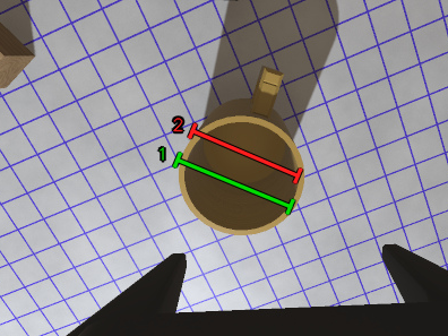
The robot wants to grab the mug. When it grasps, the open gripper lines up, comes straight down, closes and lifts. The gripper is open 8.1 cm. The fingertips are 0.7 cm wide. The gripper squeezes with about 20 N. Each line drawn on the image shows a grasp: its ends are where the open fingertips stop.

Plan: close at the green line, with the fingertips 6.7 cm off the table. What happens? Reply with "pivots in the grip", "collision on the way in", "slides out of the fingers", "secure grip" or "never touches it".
secure grip
